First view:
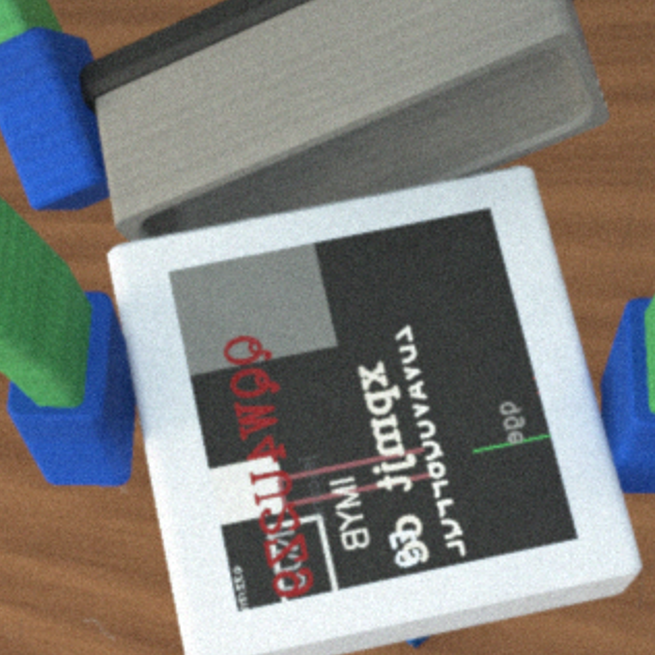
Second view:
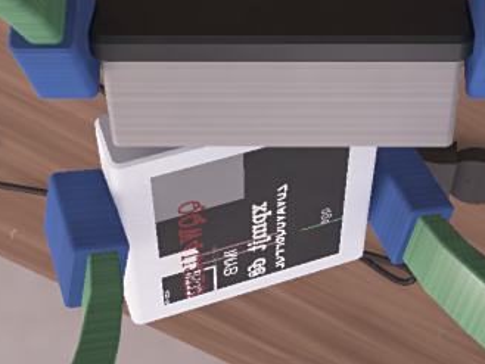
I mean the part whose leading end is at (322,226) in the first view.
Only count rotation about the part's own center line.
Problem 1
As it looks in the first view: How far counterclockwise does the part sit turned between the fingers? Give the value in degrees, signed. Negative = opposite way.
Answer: -2

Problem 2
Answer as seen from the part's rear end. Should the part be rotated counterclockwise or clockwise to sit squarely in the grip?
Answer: Counterclockwise

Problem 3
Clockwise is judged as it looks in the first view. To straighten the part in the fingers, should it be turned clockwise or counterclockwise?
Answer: Counterclockwise

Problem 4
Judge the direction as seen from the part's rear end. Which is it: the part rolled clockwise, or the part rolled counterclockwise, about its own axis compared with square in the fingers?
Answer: Clockwise
